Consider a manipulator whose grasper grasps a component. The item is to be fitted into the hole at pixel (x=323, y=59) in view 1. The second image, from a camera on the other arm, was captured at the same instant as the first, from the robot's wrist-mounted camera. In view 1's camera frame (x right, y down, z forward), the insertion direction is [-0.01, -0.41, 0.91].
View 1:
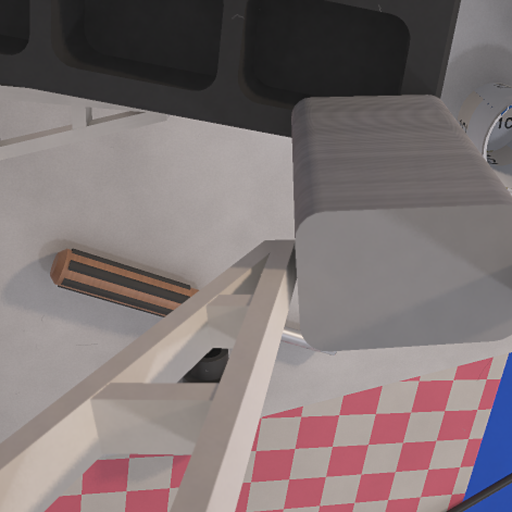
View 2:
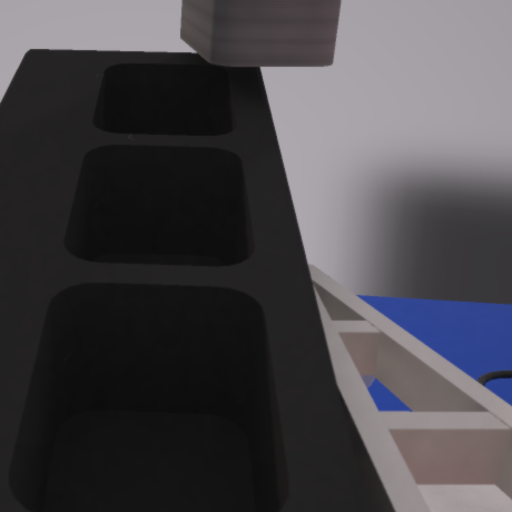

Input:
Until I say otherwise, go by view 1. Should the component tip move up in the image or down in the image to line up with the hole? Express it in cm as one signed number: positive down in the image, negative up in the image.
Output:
-1.96

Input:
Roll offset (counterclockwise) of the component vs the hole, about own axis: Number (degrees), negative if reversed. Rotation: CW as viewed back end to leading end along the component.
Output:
10.7

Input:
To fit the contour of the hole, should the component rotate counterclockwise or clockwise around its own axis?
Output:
Clockwise

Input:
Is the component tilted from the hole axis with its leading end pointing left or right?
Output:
Left

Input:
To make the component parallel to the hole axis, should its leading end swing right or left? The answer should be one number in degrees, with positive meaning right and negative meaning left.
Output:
7.4

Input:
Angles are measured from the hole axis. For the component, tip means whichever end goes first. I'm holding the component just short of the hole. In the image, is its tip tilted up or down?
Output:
Up

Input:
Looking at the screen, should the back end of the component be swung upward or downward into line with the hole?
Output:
upward

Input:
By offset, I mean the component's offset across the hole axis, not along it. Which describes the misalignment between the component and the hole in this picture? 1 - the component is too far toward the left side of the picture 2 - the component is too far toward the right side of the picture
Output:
2

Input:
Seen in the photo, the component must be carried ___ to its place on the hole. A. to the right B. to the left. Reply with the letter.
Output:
B
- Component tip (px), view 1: (370, 147)
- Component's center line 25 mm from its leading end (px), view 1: (381, 180)
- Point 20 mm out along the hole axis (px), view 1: (314, 74)
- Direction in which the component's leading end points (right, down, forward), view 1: [-0.14, -0.44, 0.89]
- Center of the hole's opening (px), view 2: (165, 95)
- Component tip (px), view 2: (251, 49)
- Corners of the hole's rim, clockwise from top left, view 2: (106, 62), (228, 65), (239, 136), (89, 132)
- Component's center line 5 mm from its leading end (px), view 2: (253, 24)
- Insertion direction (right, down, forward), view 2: [-0.01, 0.83, 0.56]
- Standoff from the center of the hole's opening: 0.50 cm
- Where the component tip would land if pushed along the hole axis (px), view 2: (249, 73)
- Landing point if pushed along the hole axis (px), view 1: (371, 141)
